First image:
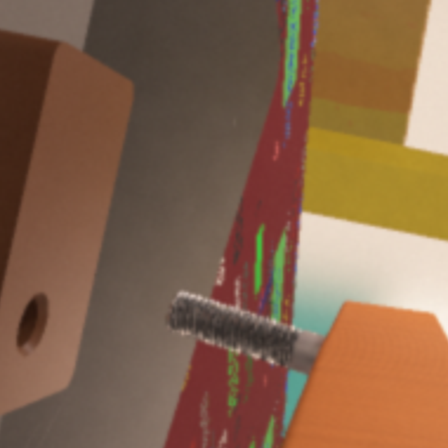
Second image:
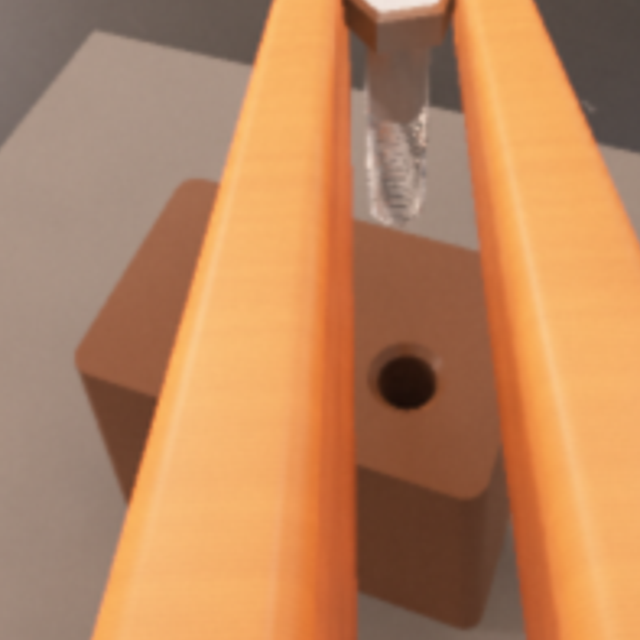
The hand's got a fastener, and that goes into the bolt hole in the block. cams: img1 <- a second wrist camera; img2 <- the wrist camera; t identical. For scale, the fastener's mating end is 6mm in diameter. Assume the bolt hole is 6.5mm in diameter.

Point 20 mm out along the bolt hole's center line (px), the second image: (401, 260)
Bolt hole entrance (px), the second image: (407, 377)
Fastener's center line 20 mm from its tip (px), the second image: (397, 90)
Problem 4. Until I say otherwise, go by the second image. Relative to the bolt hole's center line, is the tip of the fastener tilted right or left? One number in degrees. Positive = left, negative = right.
2
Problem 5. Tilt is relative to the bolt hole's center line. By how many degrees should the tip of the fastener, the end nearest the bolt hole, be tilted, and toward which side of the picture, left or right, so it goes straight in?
2° to the right
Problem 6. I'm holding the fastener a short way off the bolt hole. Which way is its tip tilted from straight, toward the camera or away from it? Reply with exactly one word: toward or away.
away
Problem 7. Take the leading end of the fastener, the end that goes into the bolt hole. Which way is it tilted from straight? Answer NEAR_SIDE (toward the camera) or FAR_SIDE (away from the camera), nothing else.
FAR_SIDE
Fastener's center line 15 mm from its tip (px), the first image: (272, 341)
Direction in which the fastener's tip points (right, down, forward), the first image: [-0.95, -0.27, 0.15]
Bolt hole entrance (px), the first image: (33, 324)
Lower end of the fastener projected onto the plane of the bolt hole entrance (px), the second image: (400, 289)
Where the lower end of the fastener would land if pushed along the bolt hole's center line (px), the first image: (71, 289)
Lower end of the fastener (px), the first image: (175, 310)
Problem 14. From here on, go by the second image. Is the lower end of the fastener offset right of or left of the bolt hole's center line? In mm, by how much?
0 mm
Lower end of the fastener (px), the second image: (396, 202)
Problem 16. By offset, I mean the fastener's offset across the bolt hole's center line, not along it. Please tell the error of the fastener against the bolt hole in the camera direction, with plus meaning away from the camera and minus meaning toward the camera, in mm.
+11 mm
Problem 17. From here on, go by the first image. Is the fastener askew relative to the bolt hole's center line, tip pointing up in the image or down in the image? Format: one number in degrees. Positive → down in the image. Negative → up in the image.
-6
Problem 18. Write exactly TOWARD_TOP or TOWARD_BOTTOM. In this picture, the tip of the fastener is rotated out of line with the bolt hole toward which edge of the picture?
TOWARD_TOP
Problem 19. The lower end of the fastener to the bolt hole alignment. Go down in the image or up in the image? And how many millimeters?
6 mm down
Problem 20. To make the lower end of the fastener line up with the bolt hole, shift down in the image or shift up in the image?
Down
